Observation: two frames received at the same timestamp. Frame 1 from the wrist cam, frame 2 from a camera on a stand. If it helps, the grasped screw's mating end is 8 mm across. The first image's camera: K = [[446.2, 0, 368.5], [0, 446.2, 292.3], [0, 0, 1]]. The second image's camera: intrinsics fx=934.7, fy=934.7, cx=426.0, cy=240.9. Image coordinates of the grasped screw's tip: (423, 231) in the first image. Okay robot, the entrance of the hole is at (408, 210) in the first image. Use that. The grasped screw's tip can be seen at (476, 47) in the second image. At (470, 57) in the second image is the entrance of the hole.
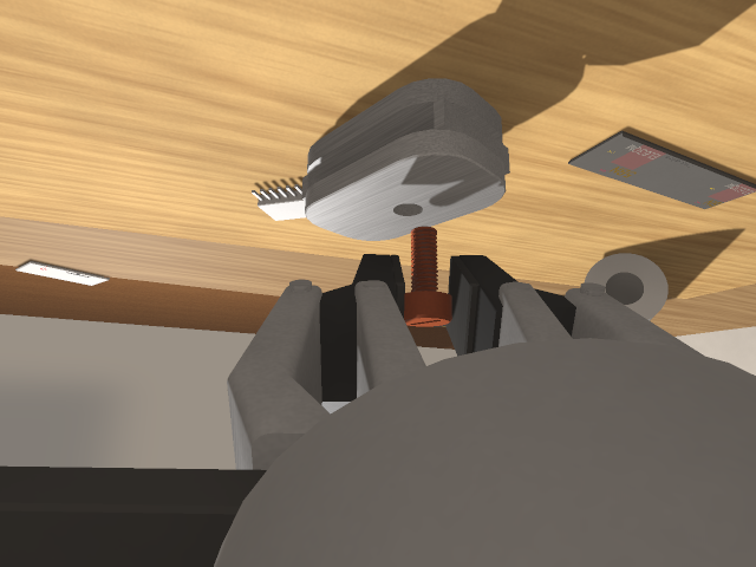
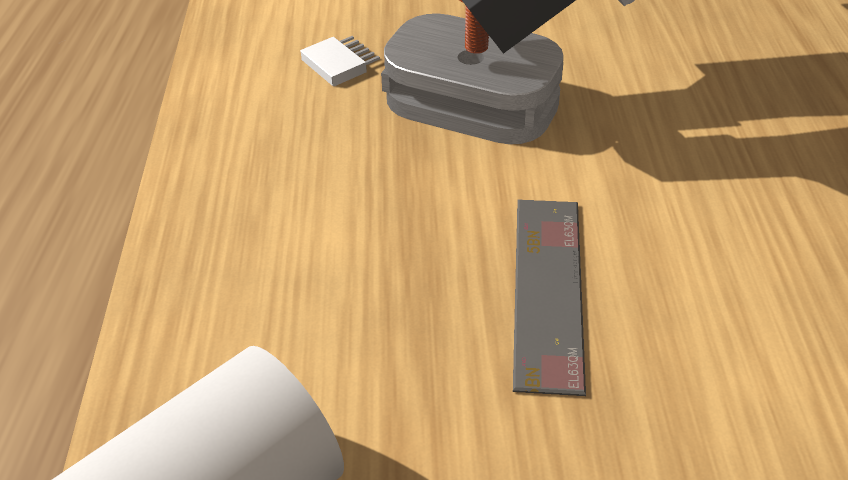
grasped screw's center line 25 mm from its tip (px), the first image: (424, 313)
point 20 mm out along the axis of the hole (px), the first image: (408, 273)
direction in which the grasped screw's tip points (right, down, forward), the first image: [0.02, -0.97, 0.24]
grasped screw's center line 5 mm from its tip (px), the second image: (476, 34)
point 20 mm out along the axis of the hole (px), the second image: (471, 5)
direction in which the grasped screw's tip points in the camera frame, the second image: [0.02, 0.71, 0.71]
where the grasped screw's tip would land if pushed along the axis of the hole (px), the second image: (476, 64)
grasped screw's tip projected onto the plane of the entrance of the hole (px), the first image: (423, 210)
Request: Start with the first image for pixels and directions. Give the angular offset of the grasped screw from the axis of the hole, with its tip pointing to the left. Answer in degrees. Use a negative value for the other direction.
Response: 0
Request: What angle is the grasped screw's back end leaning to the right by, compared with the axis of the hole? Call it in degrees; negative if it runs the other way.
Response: 0
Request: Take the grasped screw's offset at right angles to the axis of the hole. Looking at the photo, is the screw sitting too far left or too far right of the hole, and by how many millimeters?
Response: Too far right, 5 mm
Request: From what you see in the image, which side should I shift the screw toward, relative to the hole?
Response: The left
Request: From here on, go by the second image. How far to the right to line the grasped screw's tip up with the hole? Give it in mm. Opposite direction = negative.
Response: -2
